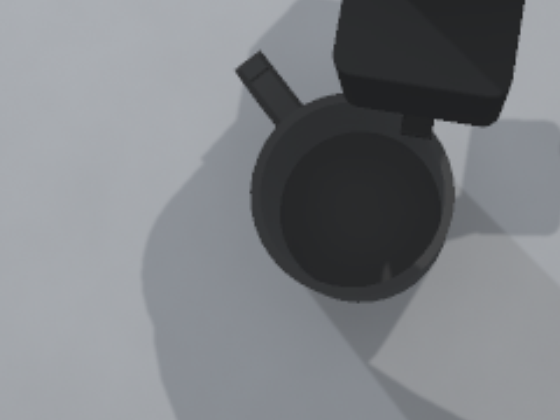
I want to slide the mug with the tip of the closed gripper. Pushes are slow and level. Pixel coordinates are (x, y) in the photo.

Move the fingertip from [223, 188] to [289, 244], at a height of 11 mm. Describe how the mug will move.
It slides, and turns counterclockwise by about 20° (seen from above).
